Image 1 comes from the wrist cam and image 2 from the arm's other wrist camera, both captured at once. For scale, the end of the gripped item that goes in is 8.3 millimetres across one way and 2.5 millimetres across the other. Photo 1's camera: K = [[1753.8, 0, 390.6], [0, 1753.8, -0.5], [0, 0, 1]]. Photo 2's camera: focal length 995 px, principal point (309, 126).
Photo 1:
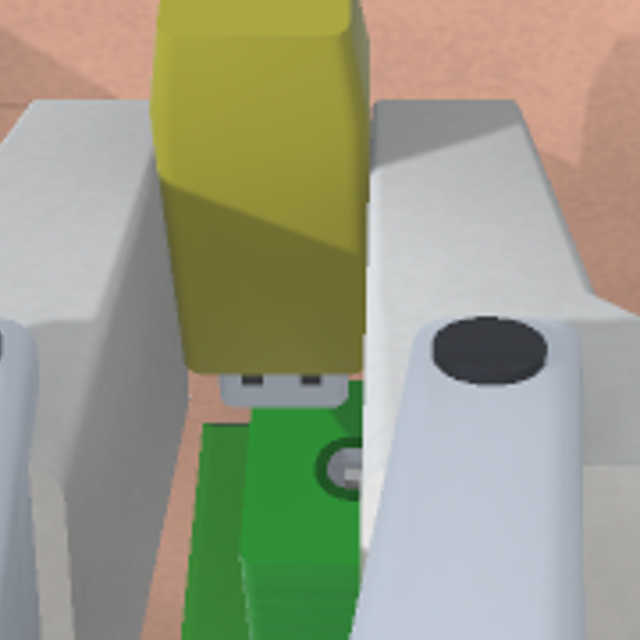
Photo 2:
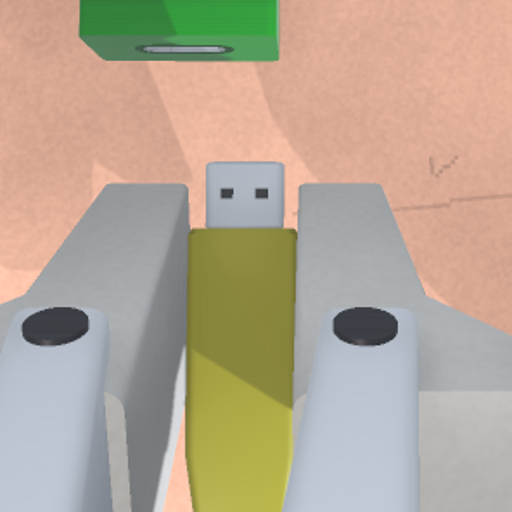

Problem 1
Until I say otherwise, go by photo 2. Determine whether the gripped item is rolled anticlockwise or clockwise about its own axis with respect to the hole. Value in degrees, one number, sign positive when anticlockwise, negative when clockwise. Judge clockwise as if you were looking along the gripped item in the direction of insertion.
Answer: 1
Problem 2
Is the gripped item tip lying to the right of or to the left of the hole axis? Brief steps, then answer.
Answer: Leading end at (245, 162), hole at (184, 49)
Gap along the axis ≈ 12.6 mm
Pushed straight in, it lands at (246, 45)
Its miss has a component of 61.2 px to the right
Scale that way ≈ 9.23 px/mm
Offset = 61.2 / 9.23 = 6.6 mm
Final answer: Right
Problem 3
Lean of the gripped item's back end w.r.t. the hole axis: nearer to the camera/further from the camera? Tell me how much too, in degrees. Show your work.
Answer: If it were straight, the gripped item would be seen about 86° from end-on
It's seen about 86° from end-on
Its back end leans 86 - 86 = 0°
Final answer: 0°
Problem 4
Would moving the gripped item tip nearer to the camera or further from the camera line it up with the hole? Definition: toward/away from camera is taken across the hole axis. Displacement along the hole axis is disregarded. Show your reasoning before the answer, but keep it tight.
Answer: Photo 2: leading end at (245, 162), hole at (184, 49)
Photo 1: leading end at (284, 393), hole at (391, 468)
Let g be the gap along the axis, d the offset away from photo 2's camera, and s the offset to the right in photo 2
s ≈ 6.6 mm
In photo 2 it looks 11.8 mm out along the axis: 0.98 g + 0.19 d - 0.01 s = 11.8
In photo 1 it looks 4.7 mm out along the axis: 0.53 g + 0.85 d + 0.08 s = 4.7
Solving: g = 12.7 mm, d = -3.0 mm
Final answer: Further
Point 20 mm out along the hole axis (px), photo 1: (391, 294)
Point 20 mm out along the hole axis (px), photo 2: (182, 232)
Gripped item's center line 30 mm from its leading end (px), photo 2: (243, 454)
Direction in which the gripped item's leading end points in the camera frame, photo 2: [0.00, -0.99, 0.11]
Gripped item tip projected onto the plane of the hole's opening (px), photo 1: (292, 497)
